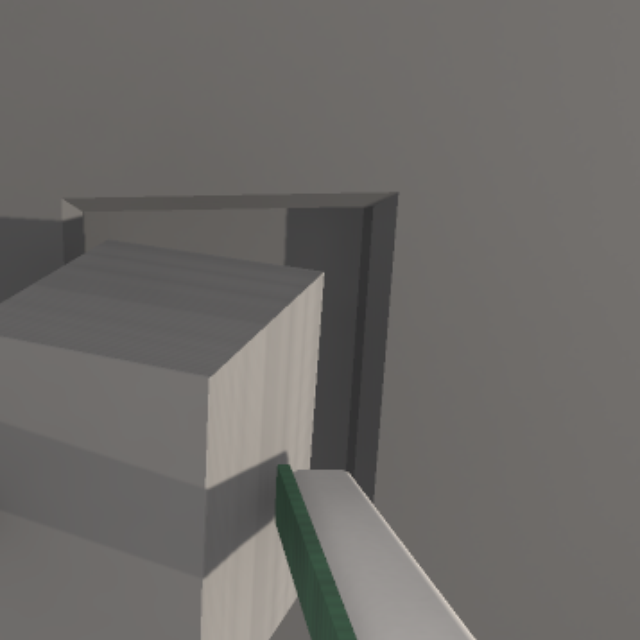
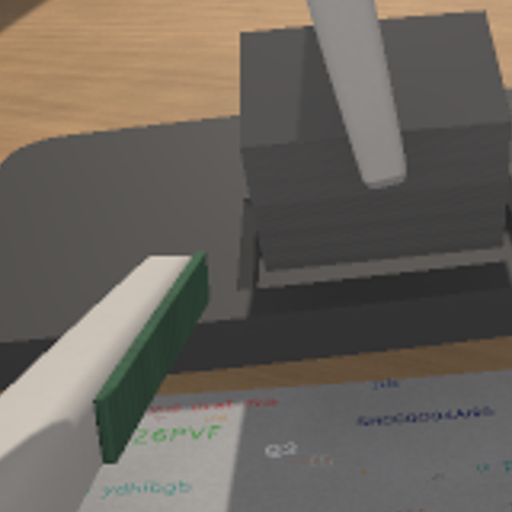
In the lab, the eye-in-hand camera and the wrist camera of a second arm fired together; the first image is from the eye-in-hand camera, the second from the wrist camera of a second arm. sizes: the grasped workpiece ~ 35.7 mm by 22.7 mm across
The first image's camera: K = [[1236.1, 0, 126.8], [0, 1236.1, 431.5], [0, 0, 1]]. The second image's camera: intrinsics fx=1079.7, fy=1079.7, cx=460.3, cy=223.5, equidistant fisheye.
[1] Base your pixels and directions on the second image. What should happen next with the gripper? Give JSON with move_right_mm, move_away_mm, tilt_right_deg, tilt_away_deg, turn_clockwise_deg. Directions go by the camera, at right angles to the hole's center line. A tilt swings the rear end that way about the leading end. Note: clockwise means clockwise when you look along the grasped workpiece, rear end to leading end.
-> {"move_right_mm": 0.9, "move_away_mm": 2.3, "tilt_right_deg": -1, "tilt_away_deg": 26, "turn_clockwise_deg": -1}

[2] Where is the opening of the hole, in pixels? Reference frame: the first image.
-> [225, 407]

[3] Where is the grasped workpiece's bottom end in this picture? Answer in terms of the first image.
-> [207, 419]

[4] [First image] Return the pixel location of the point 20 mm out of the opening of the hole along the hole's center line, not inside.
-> [241, 498]

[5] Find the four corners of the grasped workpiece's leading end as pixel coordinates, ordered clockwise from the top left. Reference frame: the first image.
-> [108, 238], [324, 271], [300, 591], [110, 542]

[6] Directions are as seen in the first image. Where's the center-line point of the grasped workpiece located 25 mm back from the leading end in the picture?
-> [95, 531]

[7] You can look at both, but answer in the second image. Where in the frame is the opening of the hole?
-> [385, 225]

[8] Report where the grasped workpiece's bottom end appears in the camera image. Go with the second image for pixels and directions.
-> [377, 202]

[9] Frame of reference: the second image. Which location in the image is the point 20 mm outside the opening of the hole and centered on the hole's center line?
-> [375, 106]

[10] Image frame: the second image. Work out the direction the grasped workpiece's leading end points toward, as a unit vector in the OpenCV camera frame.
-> [-0.02, 0.62, 0.78]

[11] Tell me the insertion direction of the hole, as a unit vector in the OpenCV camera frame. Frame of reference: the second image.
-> [0.05, 0.90, 0.43]

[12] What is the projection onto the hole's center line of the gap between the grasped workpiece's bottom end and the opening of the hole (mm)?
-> 5.2 mm

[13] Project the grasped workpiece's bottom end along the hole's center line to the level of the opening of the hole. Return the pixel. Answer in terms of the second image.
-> [380, 231]

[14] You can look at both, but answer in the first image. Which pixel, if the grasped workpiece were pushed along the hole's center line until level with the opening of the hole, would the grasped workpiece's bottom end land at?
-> [204, 398]

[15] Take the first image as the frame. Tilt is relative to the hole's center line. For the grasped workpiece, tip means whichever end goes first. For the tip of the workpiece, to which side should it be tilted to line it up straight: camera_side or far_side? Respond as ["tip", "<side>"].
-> ["tip", "camera_side"]

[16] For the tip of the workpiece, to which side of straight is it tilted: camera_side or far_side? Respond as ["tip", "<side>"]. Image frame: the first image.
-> ["tip", "far_side"]

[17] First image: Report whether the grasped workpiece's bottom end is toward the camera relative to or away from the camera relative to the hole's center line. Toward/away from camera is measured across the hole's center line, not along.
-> toward

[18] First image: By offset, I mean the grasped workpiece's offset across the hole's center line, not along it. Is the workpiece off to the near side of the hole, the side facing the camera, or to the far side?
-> near
